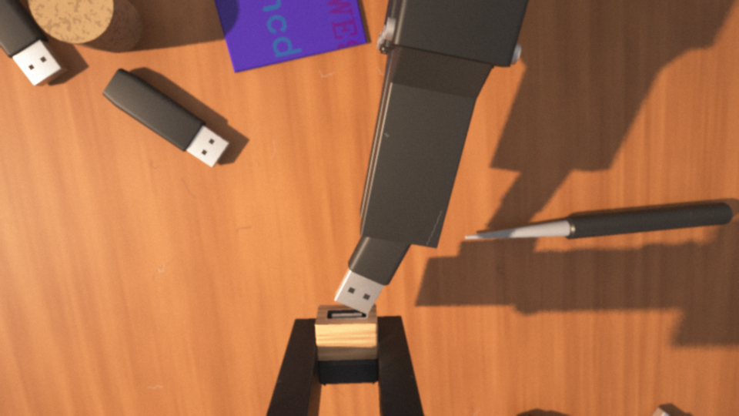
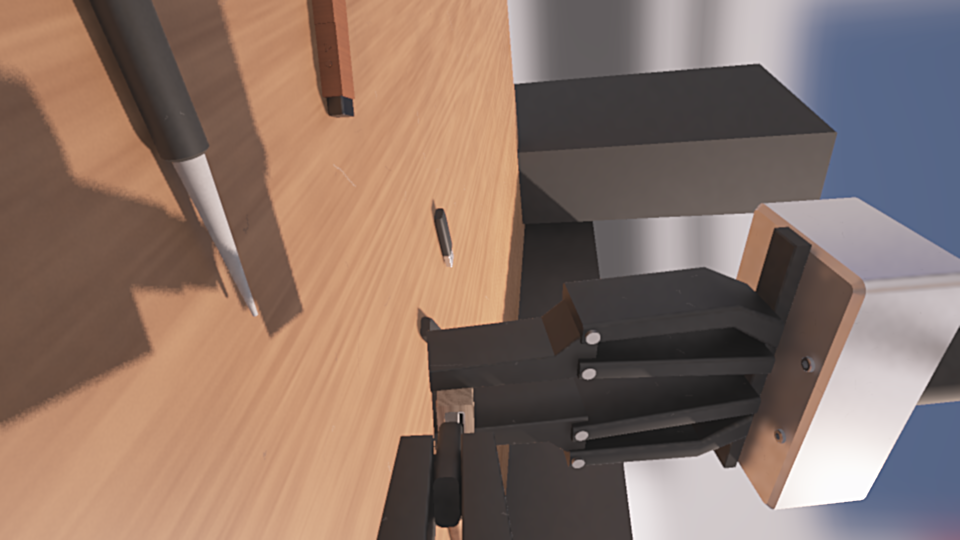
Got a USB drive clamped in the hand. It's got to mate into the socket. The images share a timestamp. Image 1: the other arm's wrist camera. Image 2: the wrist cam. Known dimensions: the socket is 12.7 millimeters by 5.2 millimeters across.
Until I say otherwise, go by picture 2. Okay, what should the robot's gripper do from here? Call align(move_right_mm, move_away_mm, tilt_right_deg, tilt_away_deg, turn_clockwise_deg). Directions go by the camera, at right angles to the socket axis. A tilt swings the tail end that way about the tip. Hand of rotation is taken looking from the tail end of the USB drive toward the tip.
align(1.1, 1.5, 1, 28, 0)
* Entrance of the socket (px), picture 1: (346, 314)
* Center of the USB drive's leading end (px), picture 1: (351, 304)
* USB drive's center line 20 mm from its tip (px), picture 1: (379, 253)
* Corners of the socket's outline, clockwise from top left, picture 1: (327, 310), (366, 309), (366, 317), (326, 319)
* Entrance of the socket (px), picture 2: (455, 426)
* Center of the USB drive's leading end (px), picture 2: (452, 430)
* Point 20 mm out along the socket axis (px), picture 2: (456, 477)
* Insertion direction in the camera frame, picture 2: [-0.04, -0.53, 0.85]
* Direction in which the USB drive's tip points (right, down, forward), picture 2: [-0.02, -0.07, 1.00]
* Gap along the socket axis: 3 mm
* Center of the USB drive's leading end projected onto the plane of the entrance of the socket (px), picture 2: (452, 423)
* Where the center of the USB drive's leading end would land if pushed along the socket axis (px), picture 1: (351, 312)

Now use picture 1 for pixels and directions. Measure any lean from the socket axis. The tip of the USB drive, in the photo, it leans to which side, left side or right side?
left

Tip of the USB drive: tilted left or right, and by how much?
Left by 28°
